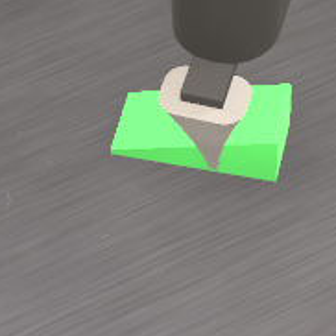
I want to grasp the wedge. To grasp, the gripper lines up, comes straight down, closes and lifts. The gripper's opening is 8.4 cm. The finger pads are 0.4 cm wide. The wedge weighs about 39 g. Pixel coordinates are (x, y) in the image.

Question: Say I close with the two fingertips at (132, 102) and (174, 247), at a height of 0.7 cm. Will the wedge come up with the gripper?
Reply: No.
